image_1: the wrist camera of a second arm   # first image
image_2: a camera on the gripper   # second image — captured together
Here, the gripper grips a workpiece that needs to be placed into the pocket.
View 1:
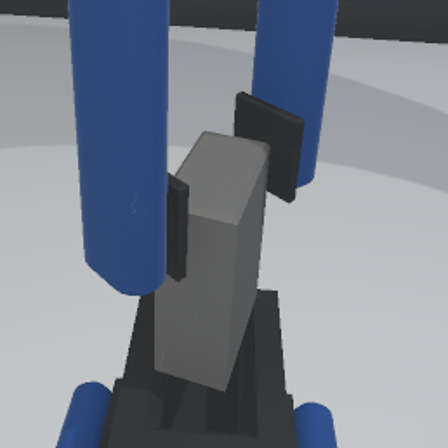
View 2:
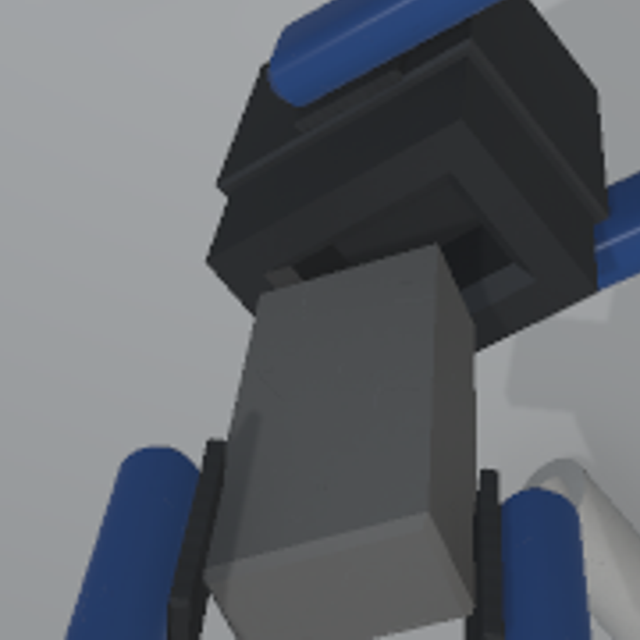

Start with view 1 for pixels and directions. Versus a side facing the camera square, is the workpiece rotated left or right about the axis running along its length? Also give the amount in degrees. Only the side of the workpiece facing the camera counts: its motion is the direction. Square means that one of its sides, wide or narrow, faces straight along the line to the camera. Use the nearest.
left, 15°

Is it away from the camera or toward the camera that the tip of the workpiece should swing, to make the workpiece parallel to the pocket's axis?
toward

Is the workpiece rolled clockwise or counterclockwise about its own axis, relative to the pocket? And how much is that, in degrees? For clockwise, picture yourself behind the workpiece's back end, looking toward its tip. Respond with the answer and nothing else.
clockwise, 15°

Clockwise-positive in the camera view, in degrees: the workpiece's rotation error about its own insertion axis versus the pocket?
15°

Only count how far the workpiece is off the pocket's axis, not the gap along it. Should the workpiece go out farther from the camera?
No

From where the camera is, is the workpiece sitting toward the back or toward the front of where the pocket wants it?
back

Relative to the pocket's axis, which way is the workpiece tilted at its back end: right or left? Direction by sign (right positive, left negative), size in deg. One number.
-1

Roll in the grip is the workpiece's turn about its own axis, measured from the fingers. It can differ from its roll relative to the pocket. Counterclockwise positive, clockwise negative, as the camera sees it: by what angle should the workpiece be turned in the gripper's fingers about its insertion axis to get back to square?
-27°

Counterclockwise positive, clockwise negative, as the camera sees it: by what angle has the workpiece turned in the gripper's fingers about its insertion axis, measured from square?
27°
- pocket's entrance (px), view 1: (205,360)
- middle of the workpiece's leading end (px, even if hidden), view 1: (209,332)
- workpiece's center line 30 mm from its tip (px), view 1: (216,192)
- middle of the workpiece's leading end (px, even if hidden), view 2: (368,305)
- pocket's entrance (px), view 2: (399,277)
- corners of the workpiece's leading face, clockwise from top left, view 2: (270,293), (433,245), (465,317), (305,362)
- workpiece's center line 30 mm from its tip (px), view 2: (341,551)
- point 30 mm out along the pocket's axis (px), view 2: (364,514)
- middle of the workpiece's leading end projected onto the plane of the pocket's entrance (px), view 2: (370,289)
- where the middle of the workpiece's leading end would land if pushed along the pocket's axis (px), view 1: (208,342)

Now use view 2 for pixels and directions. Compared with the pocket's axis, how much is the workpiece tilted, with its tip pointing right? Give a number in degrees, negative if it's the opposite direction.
-3

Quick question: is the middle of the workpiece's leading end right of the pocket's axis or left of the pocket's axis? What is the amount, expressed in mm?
left, 3 mm

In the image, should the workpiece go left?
No
